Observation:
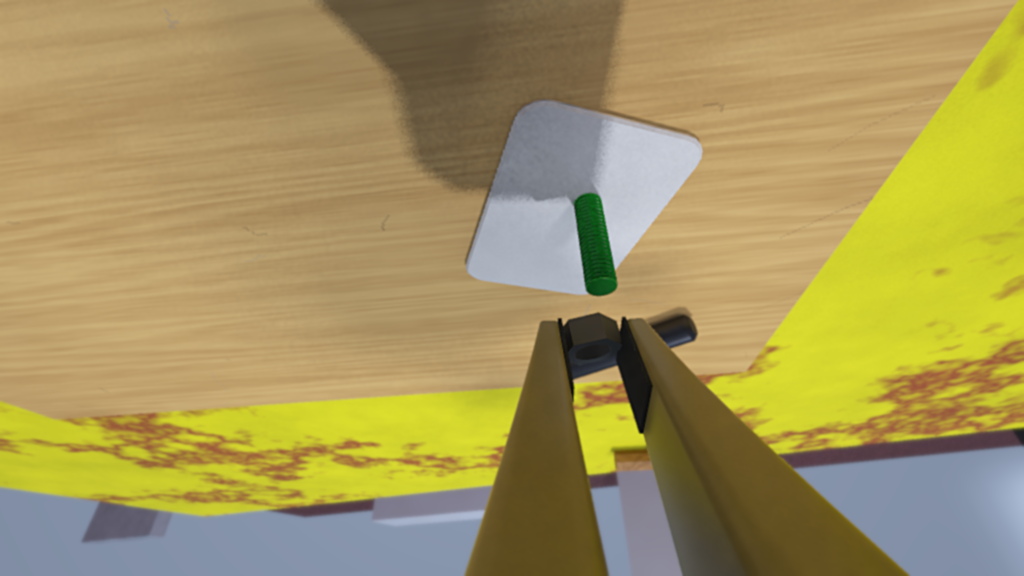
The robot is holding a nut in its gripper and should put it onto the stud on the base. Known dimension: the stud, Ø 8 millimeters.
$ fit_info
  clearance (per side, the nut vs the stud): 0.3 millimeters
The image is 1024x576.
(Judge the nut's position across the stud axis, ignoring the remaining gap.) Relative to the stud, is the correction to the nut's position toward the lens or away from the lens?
Toward the lens

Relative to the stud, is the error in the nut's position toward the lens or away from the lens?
Away from the lens

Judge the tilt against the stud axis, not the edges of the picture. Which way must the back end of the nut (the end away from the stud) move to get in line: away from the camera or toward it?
Toward it

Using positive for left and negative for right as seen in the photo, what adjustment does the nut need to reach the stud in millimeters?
-5 mm

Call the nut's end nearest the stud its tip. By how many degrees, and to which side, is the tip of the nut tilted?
6° to the left

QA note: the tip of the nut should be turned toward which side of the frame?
Right

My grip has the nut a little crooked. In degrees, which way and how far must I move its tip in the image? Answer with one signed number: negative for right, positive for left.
-6°
